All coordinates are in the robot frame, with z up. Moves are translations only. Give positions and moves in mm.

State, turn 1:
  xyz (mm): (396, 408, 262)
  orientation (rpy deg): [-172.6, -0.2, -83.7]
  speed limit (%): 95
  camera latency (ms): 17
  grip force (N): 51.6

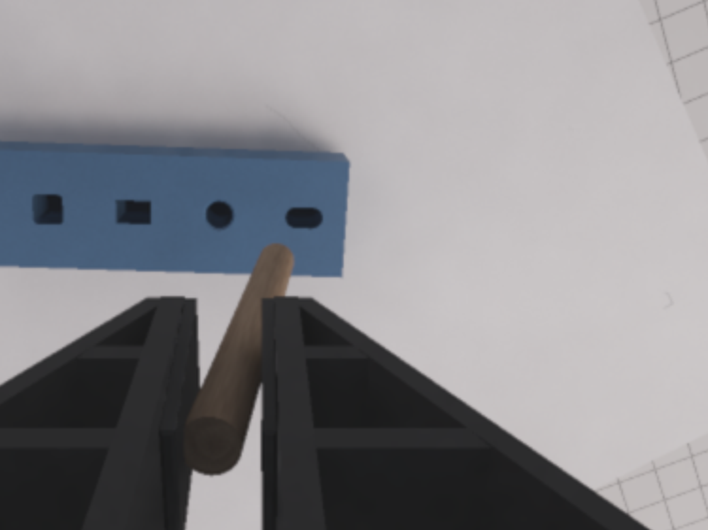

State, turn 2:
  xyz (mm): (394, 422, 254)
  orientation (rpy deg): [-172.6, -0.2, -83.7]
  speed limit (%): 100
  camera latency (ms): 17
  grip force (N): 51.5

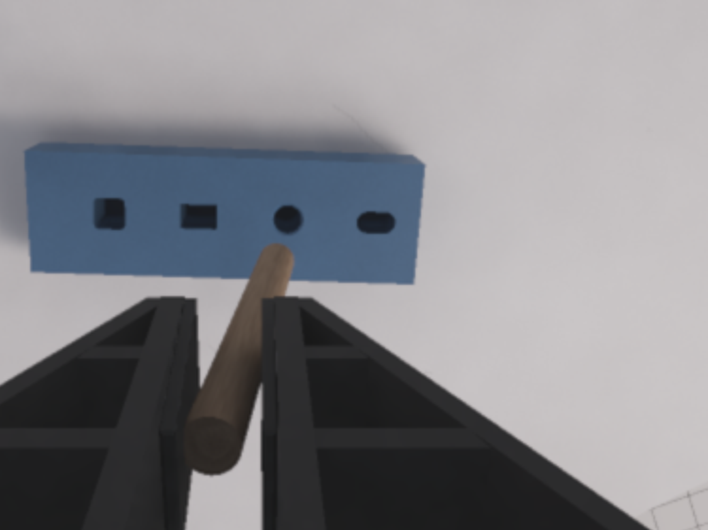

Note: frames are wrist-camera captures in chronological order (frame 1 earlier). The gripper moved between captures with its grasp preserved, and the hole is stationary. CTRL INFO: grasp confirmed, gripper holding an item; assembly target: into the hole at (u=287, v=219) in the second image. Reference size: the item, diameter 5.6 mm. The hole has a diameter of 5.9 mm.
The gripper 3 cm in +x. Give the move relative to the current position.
(30, 0, 0)

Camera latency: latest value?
17 ms

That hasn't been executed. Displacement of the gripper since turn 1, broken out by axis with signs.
(-2, 14, -8)
